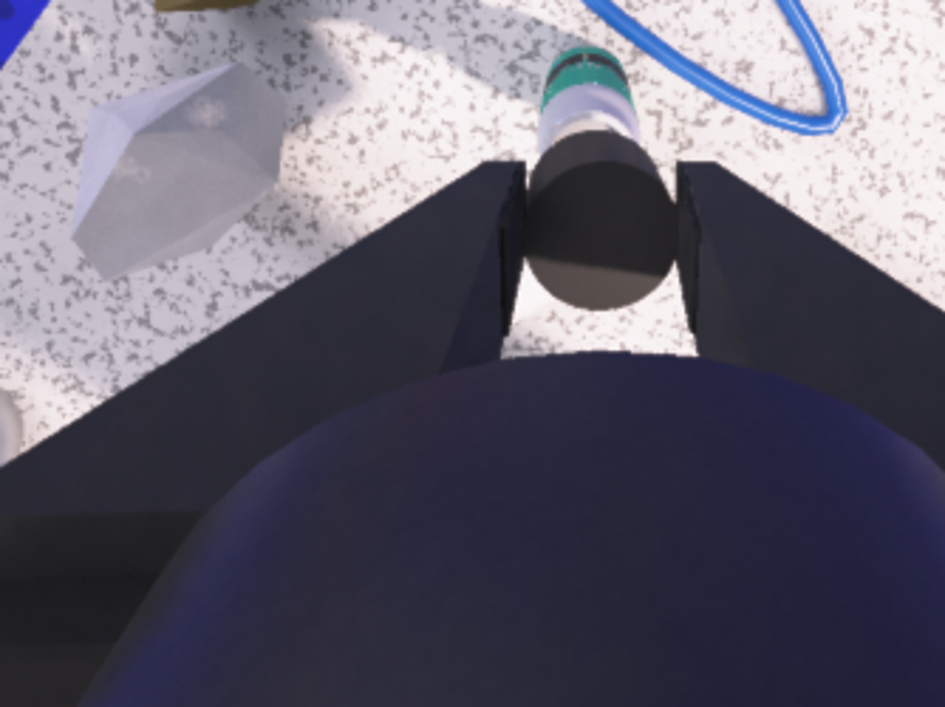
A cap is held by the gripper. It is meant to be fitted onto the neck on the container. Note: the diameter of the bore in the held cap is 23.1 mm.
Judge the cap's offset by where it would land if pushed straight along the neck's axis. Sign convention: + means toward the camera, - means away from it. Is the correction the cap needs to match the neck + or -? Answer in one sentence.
The correction is -.
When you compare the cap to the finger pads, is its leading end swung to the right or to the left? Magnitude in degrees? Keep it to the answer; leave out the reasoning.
4° left
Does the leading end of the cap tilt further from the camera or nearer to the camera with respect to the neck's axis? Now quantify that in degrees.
2° further
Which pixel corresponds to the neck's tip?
(589, 157)
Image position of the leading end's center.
(595, 195)
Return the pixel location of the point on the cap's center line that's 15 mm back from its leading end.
(600, 222)
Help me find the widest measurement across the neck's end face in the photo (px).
92
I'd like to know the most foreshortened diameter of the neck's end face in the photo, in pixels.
87
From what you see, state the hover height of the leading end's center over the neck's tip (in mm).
32.0
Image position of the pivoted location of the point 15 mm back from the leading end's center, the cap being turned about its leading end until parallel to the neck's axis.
(596, 225)
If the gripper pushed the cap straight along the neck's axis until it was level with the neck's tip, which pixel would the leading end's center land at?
(592, 146)
